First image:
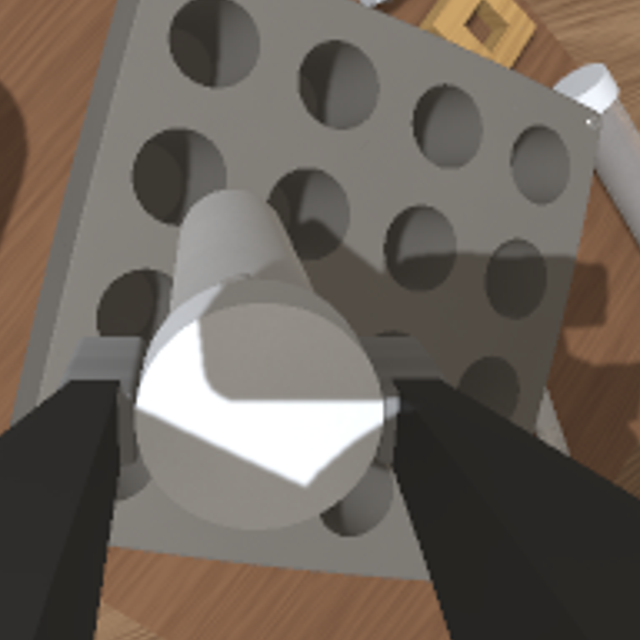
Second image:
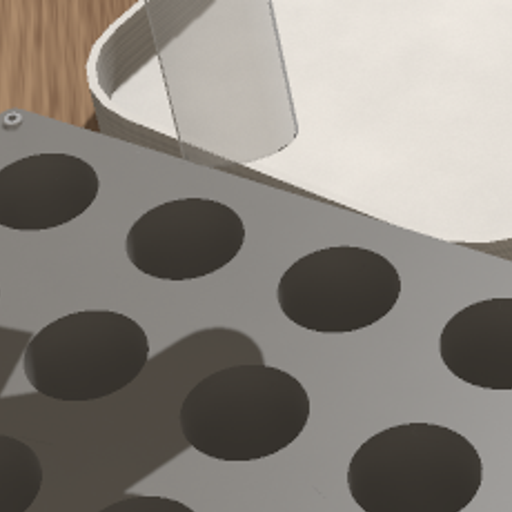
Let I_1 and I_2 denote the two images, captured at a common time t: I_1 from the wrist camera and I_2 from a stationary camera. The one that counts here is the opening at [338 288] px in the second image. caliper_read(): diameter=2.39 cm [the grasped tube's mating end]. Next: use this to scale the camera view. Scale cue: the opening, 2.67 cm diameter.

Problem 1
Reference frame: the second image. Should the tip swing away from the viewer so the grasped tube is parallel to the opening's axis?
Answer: Yes
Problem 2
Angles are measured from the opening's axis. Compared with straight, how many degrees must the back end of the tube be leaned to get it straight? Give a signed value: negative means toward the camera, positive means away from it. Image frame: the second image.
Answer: -20°
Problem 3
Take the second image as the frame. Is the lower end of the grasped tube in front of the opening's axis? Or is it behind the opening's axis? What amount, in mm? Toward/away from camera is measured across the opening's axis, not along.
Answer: Behind, 4.6 mm
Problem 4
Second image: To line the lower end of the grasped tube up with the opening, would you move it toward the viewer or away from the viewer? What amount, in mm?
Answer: Toward, 4.6 mm
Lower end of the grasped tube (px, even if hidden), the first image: (231, 240)
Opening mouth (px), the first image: (180, 176)
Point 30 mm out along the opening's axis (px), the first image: (215, 171)
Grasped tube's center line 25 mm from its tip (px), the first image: (236, 266)
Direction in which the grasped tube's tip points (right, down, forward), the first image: [0.00, -0.28, 0.96]
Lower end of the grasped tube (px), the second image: (241, 145)
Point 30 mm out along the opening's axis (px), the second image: (324, 181)
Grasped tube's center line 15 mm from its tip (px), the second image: (224, 73)
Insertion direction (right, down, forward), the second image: [0.07, 0.63, 0.78]
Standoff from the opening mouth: 38.2 mm
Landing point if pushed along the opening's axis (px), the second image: (265, 284)
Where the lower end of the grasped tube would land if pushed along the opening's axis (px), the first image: (185, 236)
